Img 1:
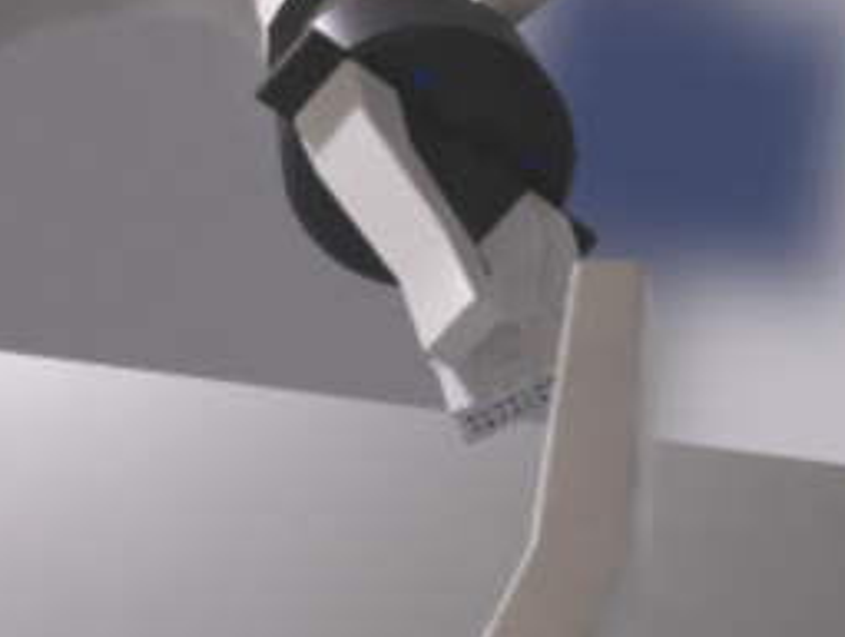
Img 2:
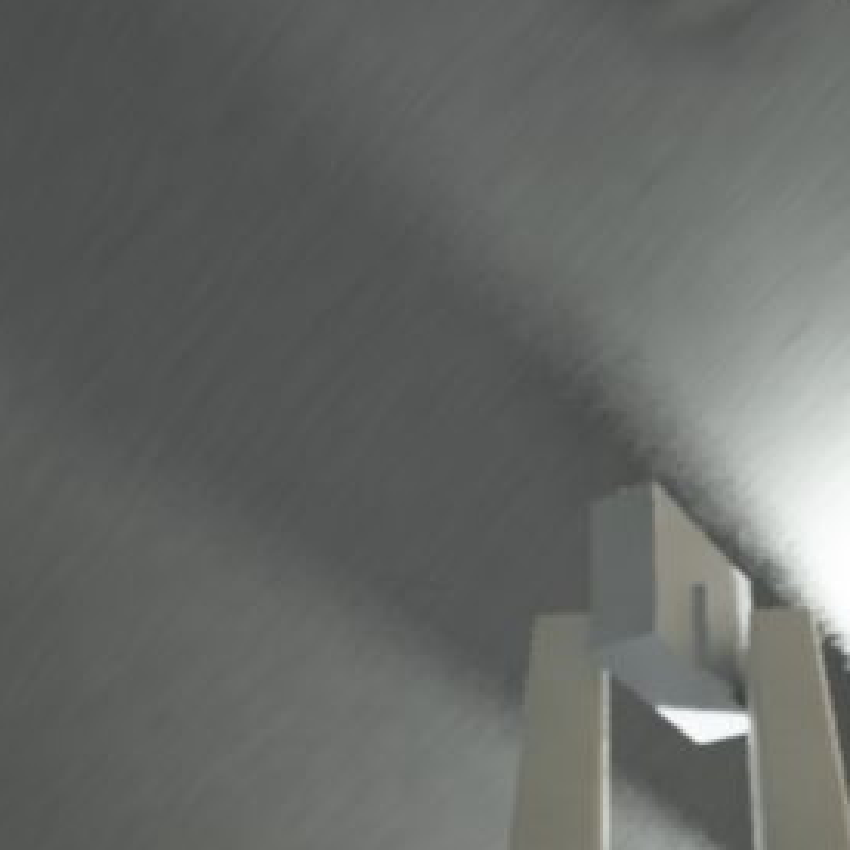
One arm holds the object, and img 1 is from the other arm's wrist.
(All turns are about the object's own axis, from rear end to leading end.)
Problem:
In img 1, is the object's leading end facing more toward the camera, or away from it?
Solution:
Toward
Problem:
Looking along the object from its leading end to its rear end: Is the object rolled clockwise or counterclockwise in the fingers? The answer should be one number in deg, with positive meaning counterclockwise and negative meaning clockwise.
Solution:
-28
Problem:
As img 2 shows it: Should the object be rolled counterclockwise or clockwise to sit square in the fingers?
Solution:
Clockwise
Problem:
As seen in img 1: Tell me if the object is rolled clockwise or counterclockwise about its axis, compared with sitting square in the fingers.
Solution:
Clockwise
